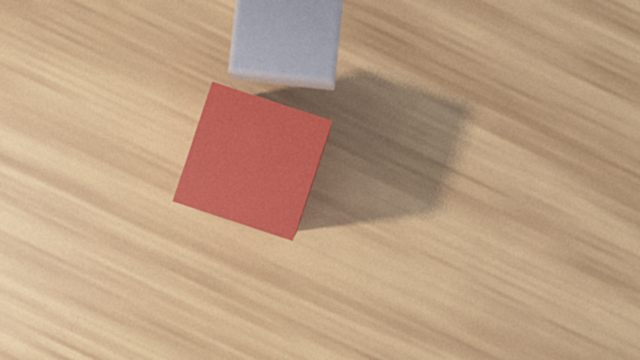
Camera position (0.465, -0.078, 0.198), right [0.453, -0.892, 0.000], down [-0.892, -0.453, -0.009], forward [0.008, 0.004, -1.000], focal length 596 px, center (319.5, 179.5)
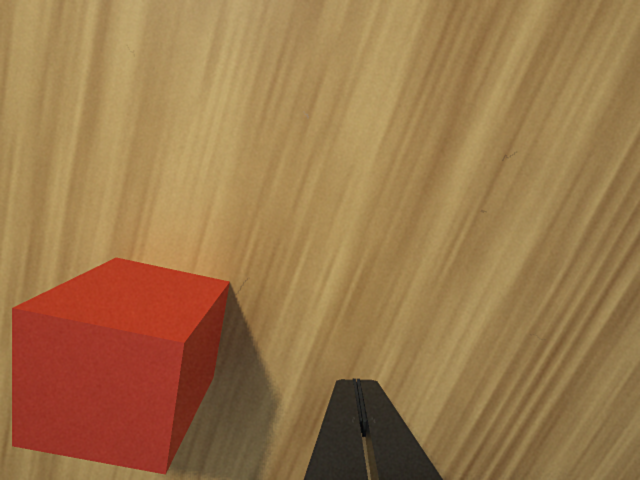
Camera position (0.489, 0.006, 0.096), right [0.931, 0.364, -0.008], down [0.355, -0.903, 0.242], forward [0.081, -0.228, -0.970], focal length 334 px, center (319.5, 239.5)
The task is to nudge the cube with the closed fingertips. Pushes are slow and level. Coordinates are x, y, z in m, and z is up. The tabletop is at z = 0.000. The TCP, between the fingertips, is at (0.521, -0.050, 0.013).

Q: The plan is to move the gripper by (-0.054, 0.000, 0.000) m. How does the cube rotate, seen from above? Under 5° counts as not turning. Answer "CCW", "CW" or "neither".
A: CCW
